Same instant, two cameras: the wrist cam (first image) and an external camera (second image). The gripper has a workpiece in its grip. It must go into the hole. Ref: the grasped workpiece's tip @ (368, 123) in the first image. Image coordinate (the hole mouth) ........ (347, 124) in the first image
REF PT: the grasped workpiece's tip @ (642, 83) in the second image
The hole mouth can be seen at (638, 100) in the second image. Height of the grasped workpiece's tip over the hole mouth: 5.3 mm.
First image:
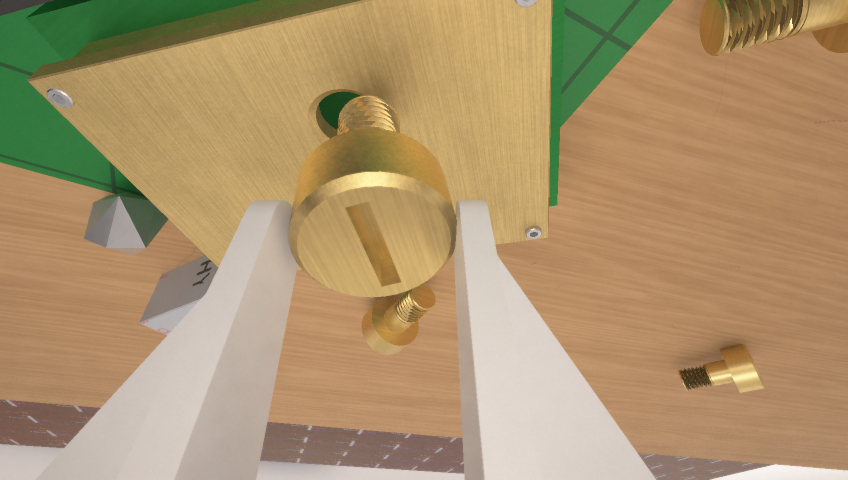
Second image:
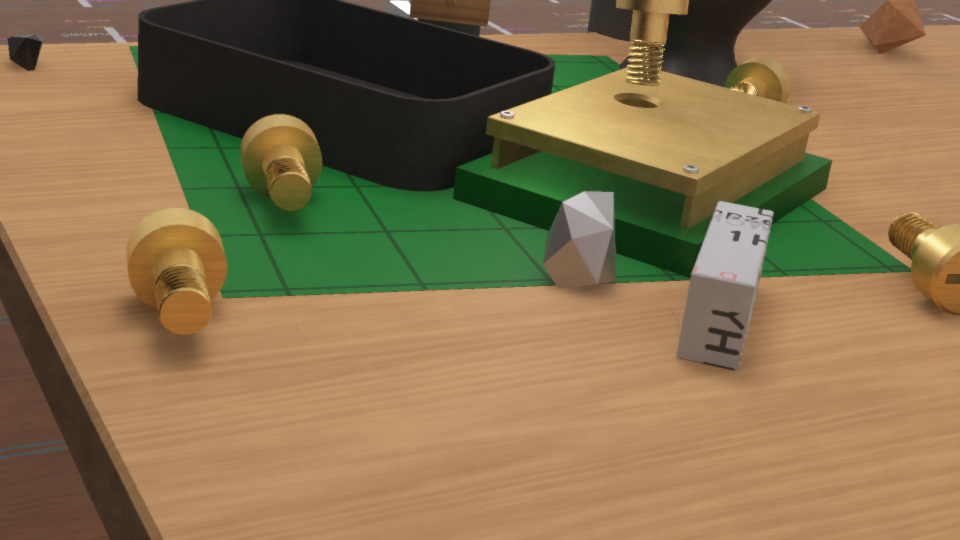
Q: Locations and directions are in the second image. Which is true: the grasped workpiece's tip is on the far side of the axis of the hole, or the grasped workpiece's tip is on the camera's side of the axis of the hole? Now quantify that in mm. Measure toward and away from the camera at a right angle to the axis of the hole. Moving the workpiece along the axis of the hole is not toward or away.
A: Far side, 8.0 mm
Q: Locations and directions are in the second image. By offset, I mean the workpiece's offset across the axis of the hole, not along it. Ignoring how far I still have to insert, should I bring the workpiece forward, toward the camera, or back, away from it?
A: I should bring it forward.
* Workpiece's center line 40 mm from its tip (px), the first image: (374, 224)
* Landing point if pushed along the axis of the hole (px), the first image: (370, 110)
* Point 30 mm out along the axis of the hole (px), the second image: (649, 31)
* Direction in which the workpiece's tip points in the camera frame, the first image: [-0.12, -0.68, 0.73]
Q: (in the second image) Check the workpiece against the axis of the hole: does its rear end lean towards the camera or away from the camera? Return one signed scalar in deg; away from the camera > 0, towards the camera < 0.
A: 10
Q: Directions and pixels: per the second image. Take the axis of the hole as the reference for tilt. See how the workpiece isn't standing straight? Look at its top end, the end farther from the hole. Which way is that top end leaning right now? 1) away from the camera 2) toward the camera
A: 1
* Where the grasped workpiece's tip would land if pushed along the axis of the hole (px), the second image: (640, 95)
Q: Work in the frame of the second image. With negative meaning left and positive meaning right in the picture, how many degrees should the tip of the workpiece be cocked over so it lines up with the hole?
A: -2°
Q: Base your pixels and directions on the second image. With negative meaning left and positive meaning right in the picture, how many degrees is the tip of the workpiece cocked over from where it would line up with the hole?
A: 2°
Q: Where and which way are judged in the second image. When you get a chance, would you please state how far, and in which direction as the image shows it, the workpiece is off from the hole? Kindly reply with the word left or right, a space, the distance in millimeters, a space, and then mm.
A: right 0.7 mm
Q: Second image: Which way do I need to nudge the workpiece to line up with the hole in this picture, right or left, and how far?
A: Left, 0.7 mm
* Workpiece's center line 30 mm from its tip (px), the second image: (651, 13)
